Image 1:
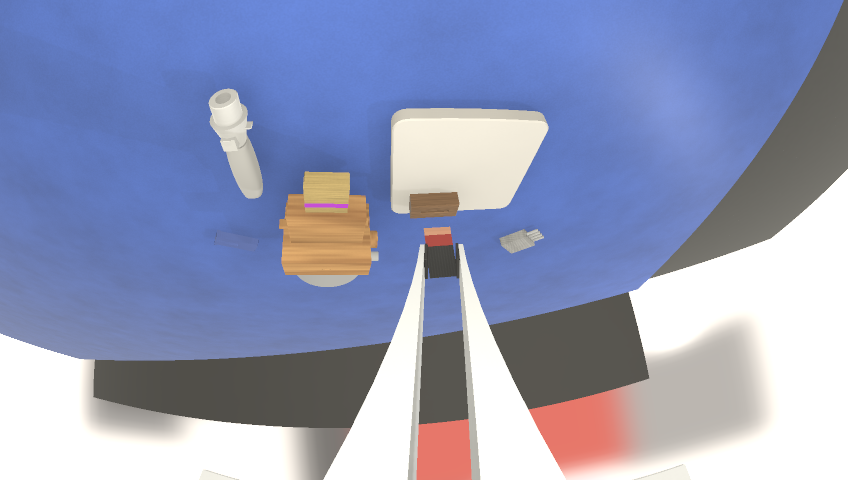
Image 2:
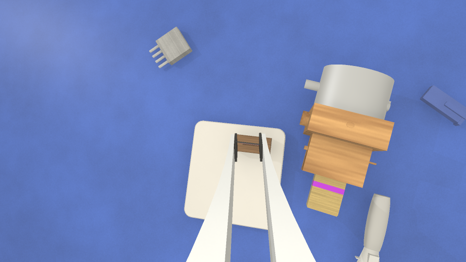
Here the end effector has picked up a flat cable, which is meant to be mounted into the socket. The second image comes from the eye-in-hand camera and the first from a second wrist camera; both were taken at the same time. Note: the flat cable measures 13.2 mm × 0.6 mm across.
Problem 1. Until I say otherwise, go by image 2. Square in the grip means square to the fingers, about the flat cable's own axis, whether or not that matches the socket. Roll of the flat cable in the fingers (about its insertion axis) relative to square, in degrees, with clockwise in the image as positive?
7.8°
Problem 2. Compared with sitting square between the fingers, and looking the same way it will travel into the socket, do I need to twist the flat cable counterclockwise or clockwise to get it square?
counterclockwise
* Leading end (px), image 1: (436, 227)
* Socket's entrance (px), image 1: (434, 211)
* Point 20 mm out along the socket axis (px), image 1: (439, 247)
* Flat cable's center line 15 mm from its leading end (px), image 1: (440, 255)
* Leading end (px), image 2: (251, 144)
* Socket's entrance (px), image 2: (252, 144)
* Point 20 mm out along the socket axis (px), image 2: (249, 143)
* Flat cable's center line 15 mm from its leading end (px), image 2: (248, 143)
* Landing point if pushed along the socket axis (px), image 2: (252, 144)
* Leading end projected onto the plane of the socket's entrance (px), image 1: (434, 211)
